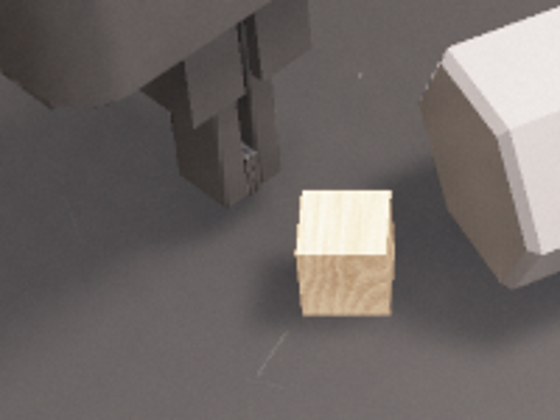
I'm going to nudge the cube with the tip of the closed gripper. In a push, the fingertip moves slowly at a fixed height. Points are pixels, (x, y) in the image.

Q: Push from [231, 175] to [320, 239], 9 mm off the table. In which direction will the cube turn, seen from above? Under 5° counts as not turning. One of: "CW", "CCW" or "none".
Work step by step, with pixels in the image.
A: In the image, it goes mostly right.
The center of mass is at [346, 252]. Projected to the push's height, it's at [347, 259].
The push's line passes through the center of mass.
Pushing right, through the center of mass, slides it with almost no turn.
Answer: none
